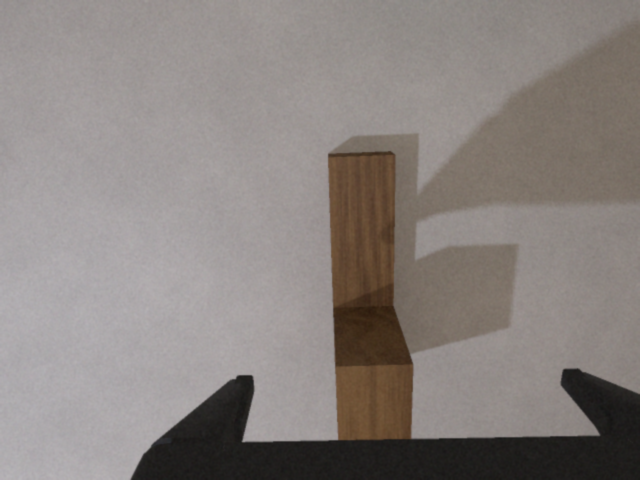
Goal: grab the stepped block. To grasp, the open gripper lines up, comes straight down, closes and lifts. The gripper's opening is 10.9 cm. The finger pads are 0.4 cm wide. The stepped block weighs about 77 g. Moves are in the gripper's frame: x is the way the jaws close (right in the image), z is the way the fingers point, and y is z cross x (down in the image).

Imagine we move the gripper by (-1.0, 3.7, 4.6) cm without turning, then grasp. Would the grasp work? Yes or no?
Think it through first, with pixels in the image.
Open fingertips: (254, 389) and (479, 384)
Their height above the table: 4.1 cm
Way in: clear.
The fingers overlap it by 2.7 cm from their tips.
Width at the pads: 3.0 cm
Once gripped, the pads press on it head-on.
Weight: about 77 g
Center of mass: (365, 323), 2.6 cm horizontally from the middle of where it's gripped
The pads can hold that.
Answer: Yes

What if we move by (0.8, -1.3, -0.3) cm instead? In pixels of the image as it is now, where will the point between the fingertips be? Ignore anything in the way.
(433, 351)

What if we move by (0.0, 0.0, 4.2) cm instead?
(389, 321)
